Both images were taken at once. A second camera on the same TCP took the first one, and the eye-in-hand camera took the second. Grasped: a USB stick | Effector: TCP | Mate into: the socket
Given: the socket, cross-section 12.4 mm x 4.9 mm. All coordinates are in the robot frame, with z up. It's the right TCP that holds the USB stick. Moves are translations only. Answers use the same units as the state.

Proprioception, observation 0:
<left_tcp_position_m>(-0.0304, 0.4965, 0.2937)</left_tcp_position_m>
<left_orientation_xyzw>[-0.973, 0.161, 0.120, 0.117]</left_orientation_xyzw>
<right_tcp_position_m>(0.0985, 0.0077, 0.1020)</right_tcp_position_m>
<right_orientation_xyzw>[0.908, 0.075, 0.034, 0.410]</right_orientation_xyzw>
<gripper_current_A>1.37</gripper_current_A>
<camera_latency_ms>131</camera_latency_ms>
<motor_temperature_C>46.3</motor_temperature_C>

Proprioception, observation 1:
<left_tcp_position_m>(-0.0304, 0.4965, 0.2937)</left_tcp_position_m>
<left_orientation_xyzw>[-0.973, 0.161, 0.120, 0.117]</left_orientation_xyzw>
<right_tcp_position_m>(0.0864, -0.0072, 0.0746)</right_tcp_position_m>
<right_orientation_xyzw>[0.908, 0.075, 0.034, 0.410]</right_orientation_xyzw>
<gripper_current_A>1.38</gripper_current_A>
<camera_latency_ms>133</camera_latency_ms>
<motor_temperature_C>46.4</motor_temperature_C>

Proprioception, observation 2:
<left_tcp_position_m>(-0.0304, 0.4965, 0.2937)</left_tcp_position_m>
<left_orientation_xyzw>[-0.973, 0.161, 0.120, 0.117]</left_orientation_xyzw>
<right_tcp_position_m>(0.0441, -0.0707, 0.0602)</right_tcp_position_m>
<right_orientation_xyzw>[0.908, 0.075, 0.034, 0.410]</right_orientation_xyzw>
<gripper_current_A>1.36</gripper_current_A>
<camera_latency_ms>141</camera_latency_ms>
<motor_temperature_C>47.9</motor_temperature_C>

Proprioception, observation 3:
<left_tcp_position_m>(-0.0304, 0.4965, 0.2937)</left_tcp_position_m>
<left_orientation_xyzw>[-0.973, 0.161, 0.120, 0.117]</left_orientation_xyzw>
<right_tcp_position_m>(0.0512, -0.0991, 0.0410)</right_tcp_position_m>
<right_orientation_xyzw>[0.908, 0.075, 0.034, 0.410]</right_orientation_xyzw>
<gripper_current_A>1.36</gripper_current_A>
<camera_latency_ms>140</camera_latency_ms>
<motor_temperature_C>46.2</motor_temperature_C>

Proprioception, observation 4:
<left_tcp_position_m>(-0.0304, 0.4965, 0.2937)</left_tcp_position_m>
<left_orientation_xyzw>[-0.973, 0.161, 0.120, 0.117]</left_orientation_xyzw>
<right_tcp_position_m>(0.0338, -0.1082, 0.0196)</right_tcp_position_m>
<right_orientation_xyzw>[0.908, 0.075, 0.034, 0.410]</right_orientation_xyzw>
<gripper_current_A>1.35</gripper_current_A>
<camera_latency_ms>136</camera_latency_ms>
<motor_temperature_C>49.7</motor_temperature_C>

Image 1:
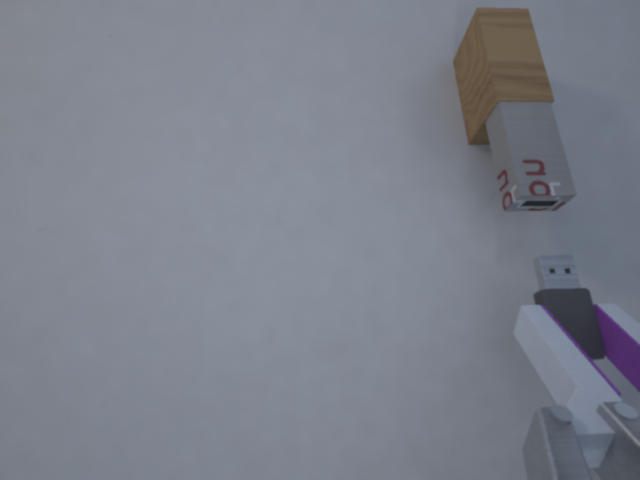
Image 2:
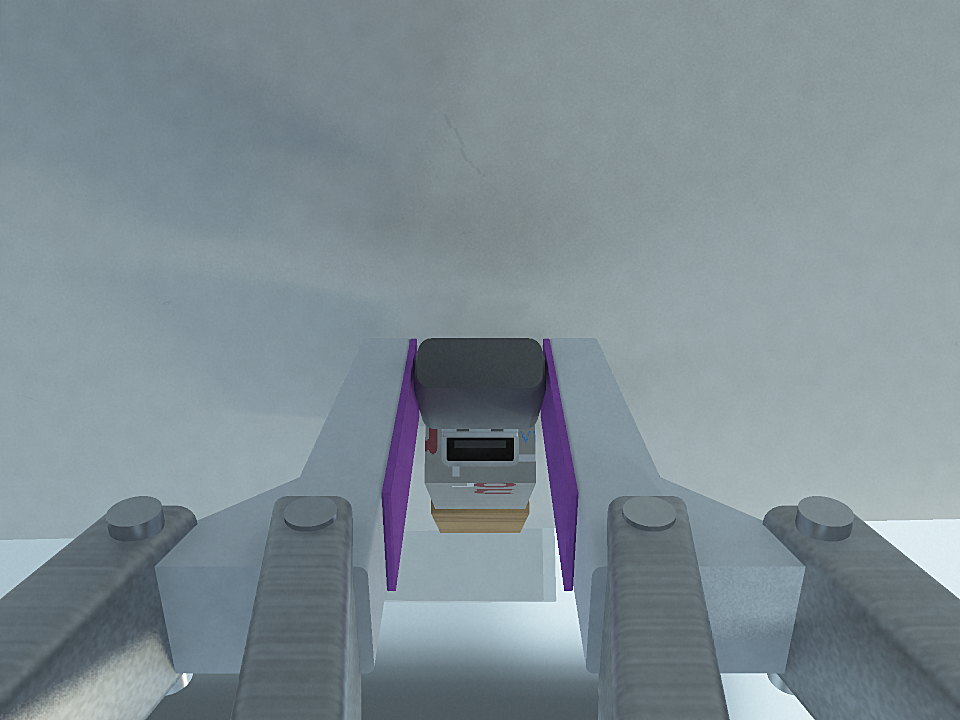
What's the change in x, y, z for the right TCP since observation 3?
(-0.0174, -0.0091, -0.0214)

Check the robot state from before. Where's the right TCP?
(0.0338, -0.1082, 0.0196)

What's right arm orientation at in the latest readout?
[0.908, 0.075, 0.034, 0.410]

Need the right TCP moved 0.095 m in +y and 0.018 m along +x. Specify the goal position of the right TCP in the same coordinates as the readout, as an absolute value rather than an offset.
(0.0518, -0.0132, 0.0196)
